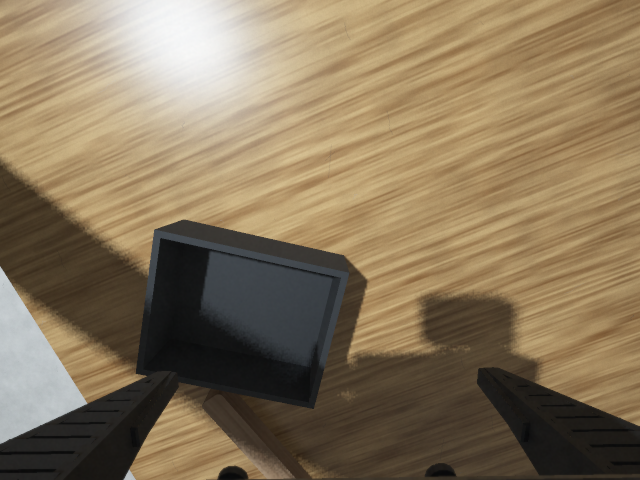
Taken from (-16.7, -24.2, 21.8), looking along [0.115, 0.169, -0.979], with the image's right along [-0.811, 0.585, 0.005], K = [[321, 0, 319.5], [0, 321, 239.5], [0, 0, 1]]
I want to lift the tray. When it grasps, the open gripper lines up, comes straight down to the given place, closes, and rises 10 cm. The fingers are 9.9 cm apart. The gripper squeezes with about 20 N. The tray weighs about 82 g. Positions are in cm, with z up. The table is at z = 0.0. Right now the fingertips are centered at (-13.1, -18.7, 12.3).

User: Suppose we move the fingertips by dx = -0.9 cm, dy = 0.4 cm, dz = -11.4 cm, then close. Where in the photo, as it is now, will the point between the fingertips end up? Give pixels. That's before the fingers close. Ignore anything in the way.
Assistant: (337, 270)

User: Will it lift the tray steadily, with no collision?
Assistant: Yes
